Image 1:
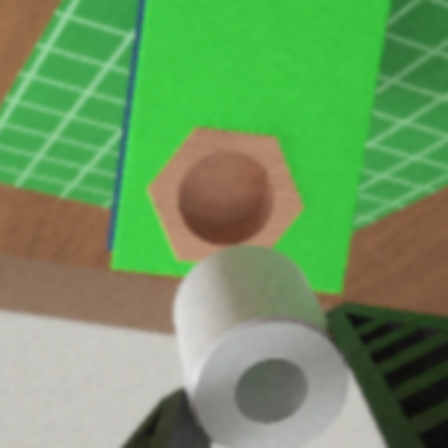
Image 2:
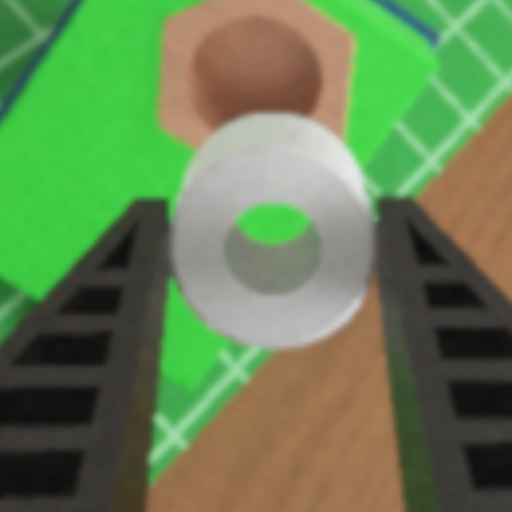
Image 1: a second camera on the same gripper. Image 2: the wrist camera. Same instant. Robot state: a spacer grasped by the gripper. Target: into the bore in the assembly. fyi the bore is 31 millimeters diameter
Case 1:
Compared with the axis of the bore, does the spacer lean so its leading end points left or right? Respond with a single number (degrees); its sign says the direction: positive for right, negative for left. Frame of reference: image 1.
-1
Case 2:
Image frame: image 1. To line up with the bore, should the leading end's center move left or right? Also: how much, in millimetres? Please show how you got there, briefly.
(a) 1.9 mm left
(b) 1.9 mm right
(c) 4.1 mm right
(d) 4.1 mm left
Leading end at x=243, y=308, bore at x=226, y=199
Gap along the axis ≈ 78.4 mm
Pushed straight in, it lands at x=215, y=207
Its miss has a component of 13.0 px left
Scale that way ≈ 3.17 px/mm
Offset = 13.0 / 3.17 = 4.1 mm
Answer: c
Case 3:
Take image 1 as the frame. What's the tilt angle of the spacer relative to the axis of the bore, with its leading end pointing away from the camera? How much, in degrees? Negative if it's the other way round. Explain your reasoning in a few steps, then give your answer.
If it were straight, the spacer would be seen about 24° from end-on
It's seen about 32° from end-on
Its rear end leans 32 - 24 = 8° away from the camera, so its leading end points towards the camera
Answer: -8
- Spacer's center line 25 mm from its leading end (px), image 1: x=266, y=376
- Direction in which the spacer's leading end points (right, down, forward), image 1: [-0.13, -0.26, 0.96]
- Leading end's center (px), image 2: x=272, y=203
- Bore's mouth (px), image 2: x=255, y=82
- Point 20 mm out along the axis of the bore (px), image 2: x=253, y=107
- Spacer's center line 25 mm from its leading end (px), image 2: x=273, y=241
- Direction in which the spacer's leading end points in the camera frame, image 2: [-0.04, -0.16, 0.99]
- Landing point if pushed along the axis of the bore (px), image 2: x=273, y=79
